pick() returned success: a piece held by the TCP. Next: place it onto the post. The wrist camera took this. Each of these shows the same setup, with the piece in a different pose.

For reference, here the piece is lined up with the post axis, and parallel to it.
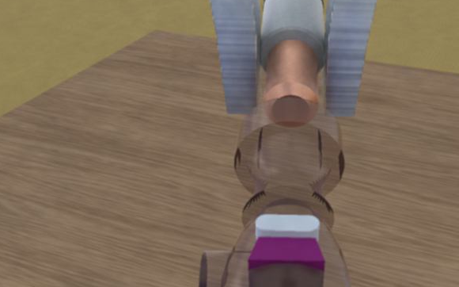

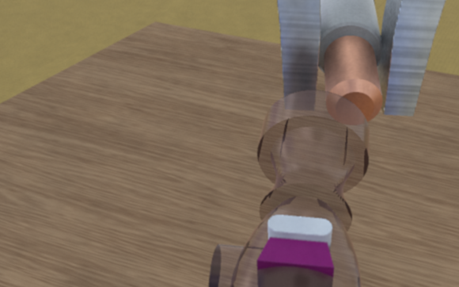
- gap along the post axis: 9 mm

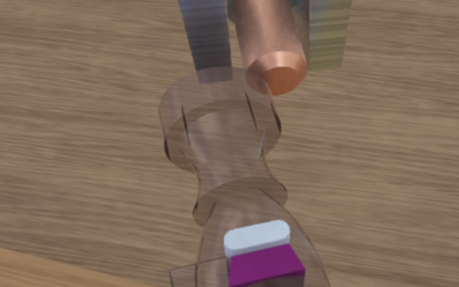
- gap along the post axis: 2 mm

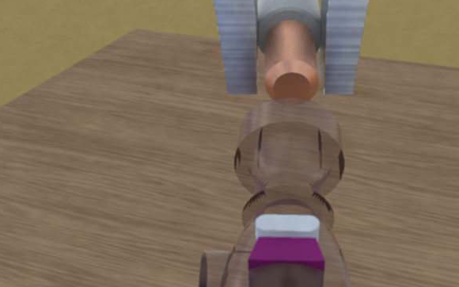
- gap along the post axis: 16 mm

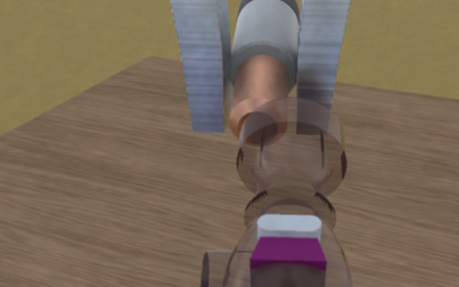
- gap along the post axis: 2 mm

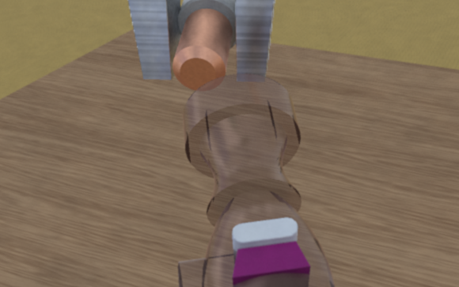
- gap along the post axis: 24 mm

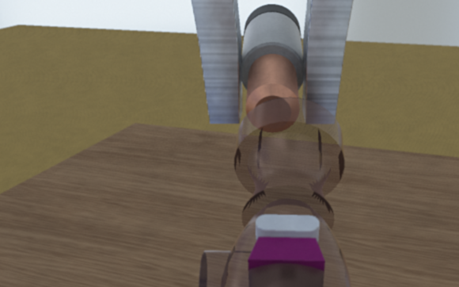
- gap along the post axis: 13 mm

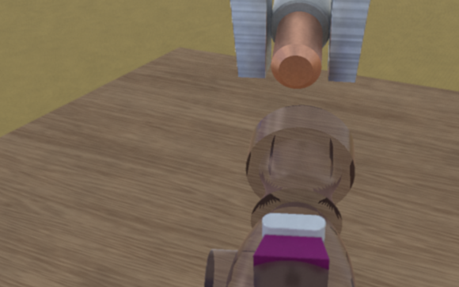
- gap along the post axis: 27 mm
